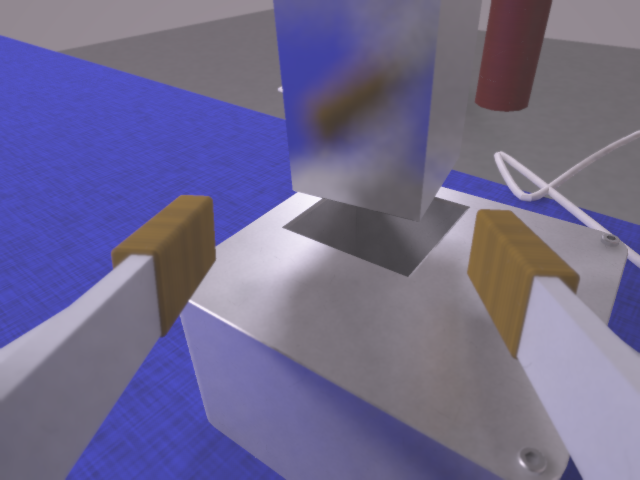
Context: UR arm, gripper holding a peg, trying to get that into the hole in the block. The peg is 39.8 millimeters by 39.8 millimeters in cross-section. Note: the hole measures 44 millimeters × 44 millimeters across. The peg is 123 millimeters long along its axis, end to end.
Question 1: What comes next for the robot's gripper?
Swing the peg's top 3° to the far side, pivoting on its leading end. Twist it 7° clockwise, as seen from its top. Then guide it straight in.
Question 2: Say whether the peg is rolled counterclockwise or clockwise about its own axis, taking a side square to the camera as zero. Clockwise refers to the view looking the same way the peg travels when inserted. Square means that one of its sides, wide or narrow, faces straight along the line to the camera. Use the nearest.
Clockwise
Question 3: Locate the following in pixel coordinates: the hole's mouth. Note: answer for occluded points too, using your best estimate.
[378, 216]
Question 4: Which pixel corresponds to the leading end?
[379, 174]
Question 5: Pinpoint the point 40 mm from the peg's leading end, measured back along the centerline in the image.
[383, 42]
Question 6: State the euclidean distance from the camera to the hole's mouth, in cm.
15.7 cm
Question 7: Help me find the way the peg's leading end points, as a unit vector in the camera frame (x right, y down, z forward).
[0.05, 0.79, 0.61]
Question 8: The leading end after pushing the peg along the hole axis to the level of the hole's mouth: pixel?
[376, 216]
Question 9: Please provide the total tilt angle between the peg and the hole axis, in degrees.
4°
